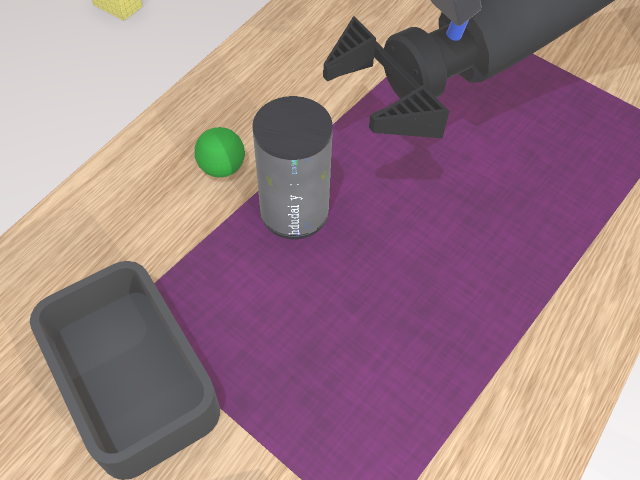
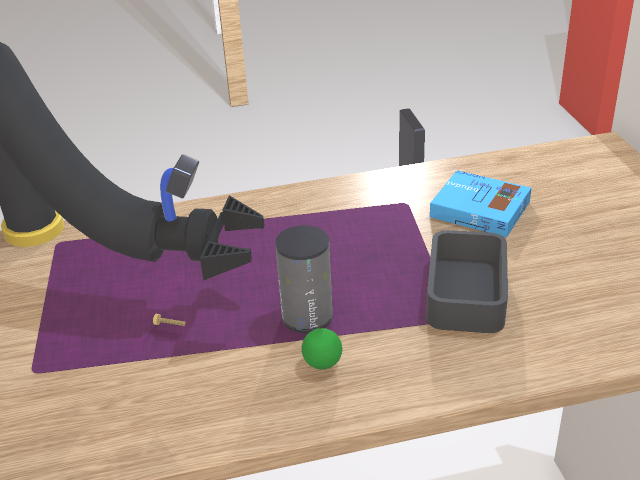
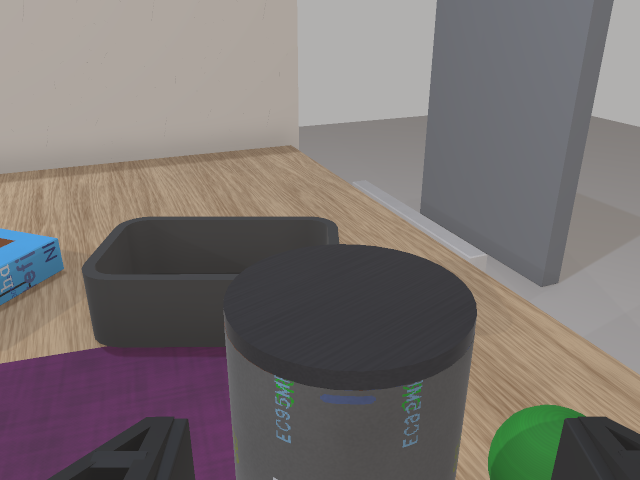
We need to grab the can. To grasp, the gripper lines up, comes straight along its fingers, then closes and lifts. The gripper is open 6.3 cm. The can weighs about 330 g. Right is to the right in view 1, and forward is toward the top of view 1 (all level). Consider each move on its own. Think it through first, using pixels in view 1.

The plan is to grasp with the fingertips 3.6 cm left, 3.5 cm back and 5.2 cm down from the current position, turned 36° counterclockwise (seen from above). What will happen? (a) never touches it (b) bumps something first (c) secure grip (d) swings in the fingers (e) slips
Open fingertips: (271, 157) and (337, 178)
Their height above the table: 7.1 cm
Way in: a finger hits the can at (282, 143).
Answer: b

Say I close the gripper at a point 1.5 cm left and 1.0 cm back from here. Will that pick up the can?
Open fingertips: (310, 83) and (351, 129)
Their height above the table: 12.2 cm
Way in: clear.
Between the pads: nothing. They close 0.5 cm short of it.
Answer: No.
